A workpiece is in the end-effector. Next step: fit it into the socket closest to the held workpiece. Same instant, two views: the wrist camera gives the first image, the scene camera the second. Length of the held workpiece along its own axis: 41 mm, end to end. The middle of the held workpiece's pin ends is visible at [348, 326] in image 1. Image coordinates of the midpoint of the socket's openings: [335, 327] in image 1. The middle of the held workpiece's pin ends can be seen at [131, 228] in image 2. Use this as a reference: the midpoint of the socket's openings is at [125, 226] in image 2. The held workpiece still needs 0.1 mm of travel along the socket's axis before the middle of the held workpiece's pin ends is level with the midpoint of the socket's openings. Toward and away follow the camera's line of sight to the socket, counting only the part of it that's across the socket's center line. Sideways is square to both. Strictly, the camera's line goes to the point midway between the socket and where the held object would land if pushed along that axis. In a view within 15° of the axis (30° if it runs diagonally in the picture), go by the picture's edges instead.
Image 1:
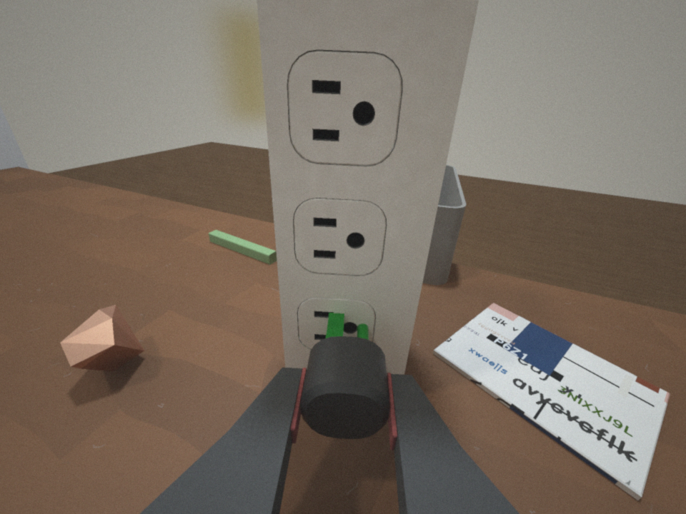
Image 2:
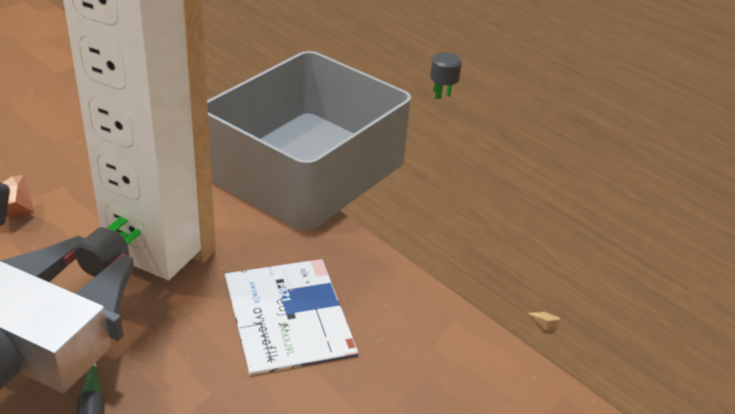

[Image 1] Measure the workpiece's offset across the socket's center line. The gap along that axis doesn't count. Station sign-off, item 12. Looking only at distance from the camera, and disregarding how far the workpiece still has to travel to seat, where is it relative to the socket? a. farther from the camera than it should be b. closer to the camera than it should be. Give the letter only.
b
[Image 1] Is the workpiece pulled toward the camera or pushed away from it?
pulled
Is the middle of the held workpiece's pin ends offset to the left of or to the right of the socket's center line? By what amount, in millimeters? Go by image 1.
5.3 mm right
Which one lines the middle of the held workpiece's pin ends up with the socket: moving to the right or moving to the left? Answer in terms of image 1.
left
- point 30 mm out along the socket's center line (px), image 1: [329, 388]
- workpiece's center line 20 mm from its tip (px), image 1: [346, 364]
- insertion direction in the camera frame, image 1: [0.05, -0.49, 0.87]
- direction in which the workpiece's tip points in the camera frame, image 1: [0.05, -0.49, 0.87]
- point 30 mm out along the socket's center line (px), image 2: [95, 252]
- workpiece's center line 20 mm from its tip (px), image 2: [112, 245]
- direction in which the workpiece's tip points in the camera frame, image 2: [0.44, -0.53, 0.73]
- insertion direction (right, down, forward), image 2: [0.44, -0.53, 0.73]
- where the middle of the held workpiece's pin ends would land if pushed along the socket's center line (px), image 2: [131, 228]
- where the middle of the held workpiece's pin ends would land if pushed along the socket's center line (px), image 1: [348, 326]
